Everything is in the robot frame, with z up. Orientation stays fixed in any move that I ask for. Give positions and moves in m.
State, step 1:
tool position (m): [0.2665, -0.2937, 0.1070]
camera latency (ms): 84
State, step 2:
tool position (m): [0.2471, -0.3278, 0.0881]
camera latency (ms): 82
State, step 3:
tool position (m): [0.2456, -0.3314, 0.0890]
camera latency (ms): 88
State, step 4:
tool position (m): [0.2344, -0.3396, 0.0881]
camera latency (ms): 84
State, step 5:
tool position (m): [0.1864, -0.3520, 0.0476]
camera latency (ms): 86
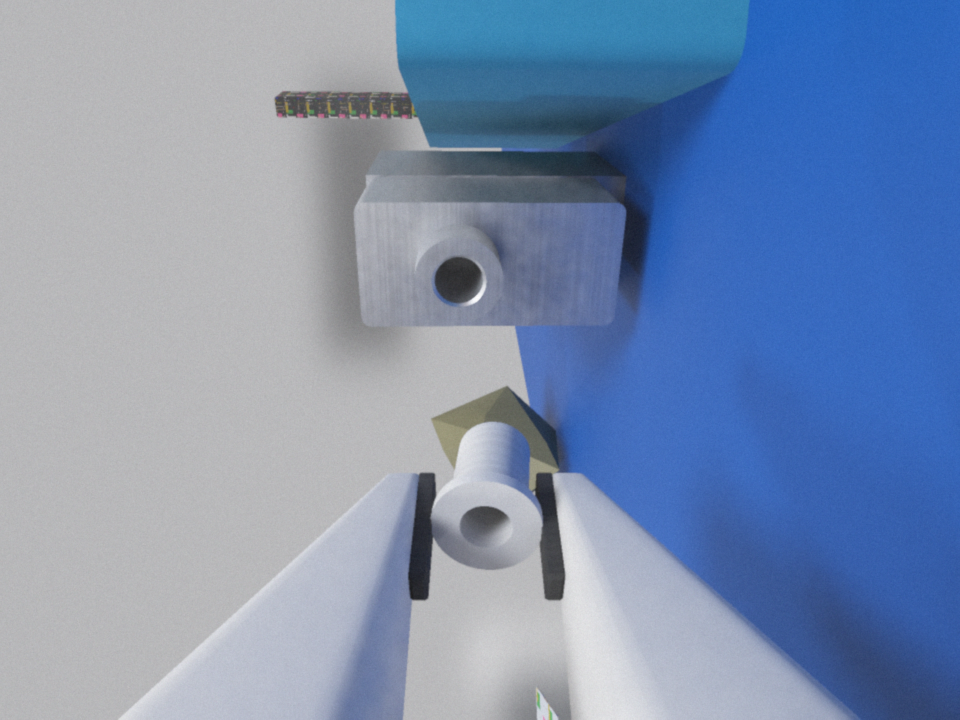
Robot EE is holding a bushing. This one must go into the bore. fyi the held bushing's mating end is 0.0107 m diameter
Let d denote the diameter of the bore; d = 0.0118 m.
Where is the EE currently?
[0.1864, -0.3520, 0.0476]
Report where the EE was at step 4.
[0.2344, -0.3396, 0.0881]
